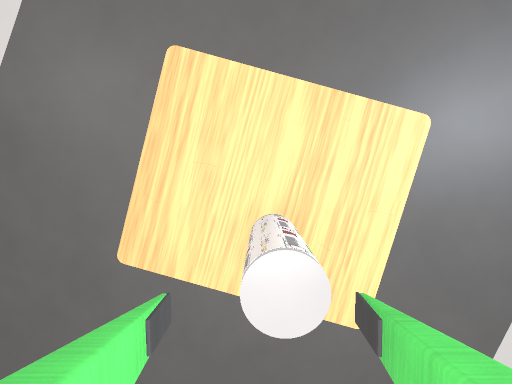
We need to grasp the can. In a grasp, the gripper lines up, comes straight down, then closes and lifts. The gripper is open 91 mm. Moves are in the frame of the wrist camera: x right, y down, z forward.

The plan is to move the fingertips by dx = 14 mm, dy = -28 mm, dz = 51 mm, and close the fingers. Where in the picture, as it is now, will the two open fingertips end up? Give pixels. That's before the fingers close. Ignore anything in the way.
[216, 233] and [343, 232]

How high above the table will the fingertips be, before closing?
101 mm

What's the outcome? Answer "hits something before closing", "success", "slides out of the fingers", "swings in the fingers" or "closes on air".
slides out of the fingers

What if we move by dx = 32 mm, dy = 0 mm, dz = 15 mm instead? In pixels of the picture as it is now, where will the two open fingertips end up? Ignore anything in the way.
[238, 293] and [401, 293]

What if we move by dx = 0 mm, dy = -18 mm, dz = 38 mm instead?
[192, 252] and [330, 251]

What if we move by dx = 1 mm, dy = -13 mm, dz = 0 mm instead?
[174, 280] and [357, 279]

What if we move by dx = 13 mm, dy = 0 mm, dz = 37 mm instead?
[211, 279] and [350, 278]
